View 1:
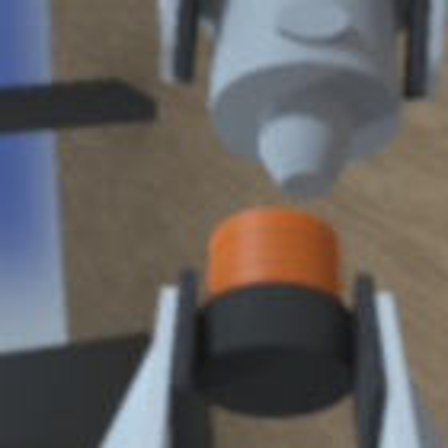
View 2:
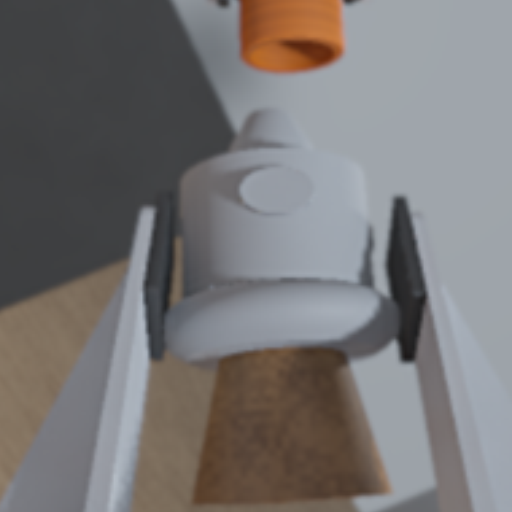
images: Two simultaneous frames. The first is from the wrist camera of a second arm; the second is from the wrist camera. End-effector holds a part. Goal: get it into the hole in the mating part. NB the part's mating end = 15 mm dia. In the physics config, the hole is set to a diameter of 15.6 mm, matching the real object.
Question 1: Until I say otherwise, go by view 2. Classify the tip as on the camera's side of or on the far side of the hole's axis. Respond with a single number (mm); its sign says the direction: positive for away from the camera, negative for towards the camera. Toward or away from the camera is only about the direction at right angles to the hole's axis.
0.0
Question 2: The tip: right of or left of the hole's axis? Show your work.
Tip at (269, 118), hole at (292, 56)
Gap along the axis ≈ 11.6 mm
Pushed straight in, it lands at (266, 57)
Its miss has a component of 26.5 px left
Scale that way ≈ 5.43 px/mm
Offset = 26.5 / 5.43 = 4.9 mm
Answer: left
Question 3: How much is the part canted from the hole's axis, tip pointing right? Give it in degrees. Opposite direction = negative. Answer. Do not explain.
0
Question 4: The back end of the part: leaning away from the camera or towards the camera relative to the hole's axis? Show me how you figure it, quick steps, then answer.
If it were straight, the part would be seen about 73° from end-on
It's seen about 65° from end-on
Its back end leans 73 - 65 = 8° towards the camera, so its tip points away from the camera
Answer: towards
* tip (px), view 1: (306, 186)
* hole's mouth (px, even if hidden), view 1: (275, 244)
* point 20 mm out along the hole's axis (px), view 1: (275, 144)
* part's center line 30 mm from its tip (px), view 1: (305, 37)
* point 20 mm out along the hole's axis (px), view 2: (298, 161)
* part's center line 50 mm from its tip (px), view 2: (285, 397)
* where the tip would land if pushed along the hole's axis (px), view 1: (307, 246)
